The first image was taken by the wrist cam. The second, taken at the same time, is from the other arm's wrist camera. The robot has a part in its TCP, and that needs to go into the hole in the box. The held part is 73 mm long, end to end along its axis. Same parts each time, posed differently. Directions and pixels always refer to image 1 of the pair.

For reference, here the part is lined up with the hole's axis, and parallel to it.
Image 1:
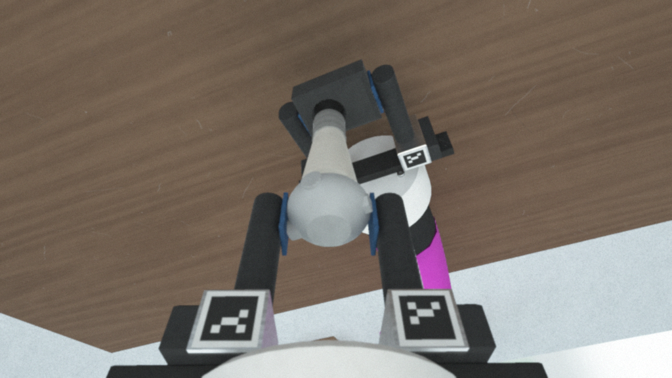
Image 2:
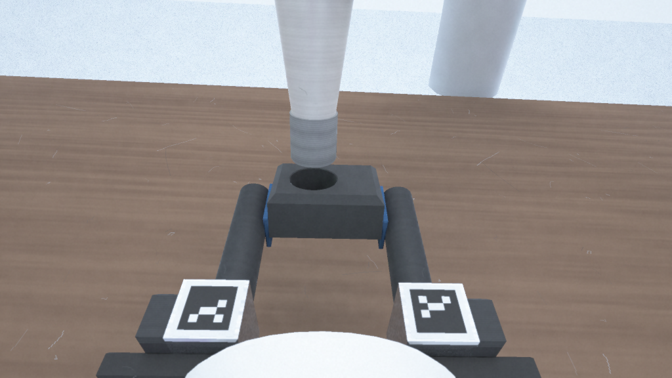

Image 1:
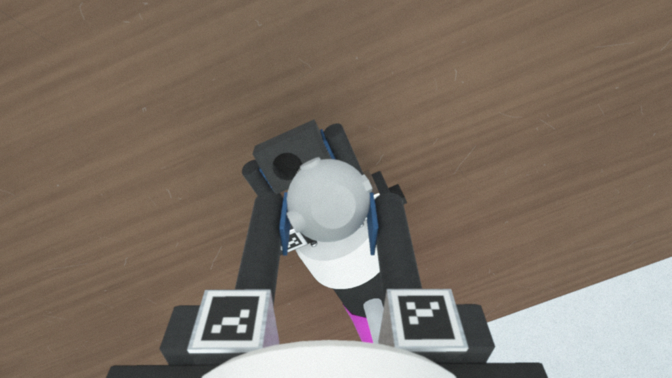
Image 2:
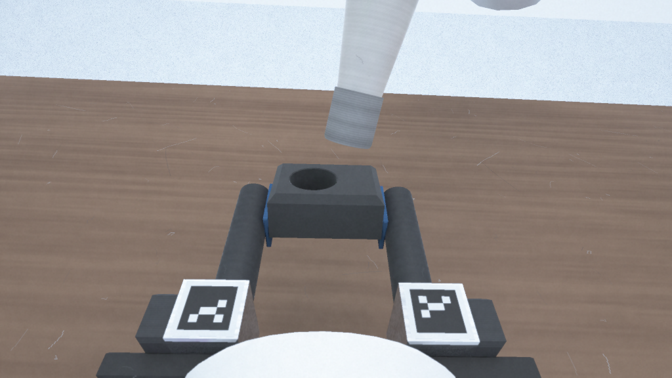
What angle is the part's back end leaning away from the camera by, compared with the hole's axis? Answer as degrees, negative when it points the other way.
-17
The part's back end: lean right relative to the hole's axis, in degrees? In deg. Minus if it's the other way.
4
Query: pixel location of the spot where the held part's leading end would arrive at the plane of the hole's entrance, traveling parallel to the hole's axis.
(309, 166)

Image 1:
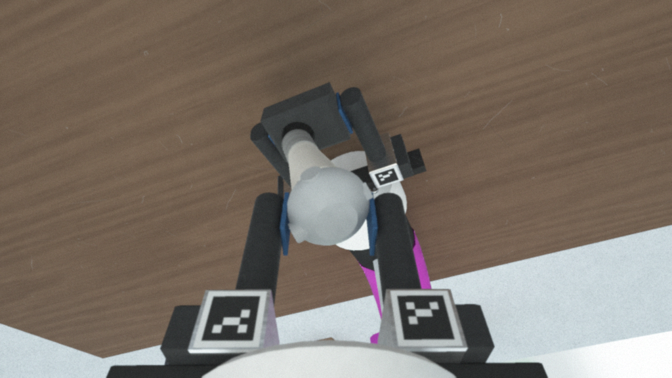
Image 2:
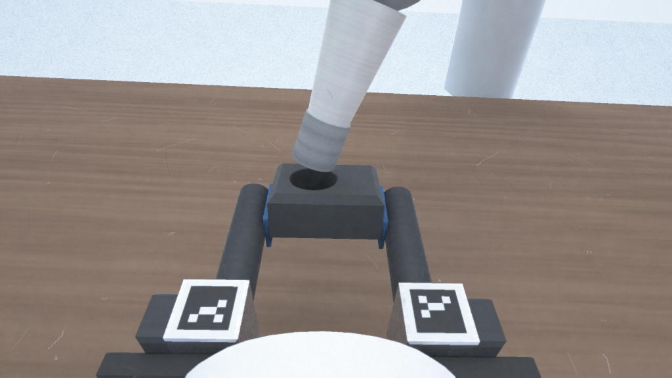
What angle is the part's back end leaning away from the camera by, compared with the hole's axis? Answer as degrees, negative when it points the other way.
-13
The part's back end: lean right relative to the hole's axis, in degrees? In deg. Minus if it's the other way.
13
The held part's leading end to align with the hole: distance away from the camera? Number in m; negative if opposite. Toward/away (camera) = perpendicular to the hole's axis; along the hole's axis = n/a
-0.0001
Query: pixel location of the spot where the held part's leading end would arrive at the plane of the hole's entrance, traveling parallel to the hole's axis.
(297, 136)
